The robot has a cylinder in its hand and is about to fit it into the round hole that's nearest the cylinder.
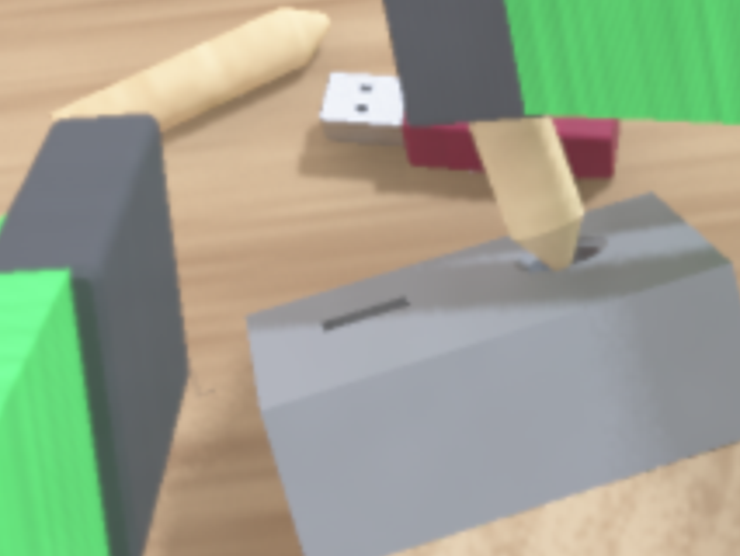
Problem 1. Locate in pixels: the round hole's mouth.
(561, 253)
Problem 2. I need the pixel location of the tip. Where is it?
(562, 266)
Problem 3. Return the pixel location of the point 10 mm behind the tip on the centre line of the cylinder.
(533, 186)
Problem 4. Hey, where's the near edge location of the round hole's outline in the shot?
(564, 264)
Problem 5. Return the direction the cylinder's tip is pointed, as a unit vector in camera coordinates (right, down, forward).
[0.33, 0.93, 0.15]
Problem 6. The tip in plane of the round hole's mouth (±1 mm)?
yes
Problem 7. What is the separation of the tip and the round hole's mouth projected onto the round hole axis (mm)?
0 mm
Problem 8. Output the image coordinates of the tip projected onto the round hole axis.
(561, 251)
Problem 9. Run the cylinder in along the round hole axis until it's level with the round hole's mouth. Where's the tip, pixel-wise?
(563, 268)
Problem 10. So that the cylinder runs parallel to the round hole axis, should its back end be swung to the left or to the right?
right
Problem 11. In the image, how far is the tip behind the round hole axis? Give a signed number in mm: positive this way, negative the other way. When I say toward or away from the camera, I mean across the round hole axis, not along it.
-6
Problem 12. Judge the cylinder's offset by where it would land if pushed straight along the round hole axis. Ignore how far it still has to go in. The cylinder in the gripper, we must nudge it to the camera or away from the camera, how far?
Away from the camera, 6 mm.
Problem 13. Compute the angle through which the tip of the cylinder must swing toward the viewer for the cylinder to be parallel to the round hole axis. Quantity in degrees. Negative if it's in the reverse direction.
-3.1
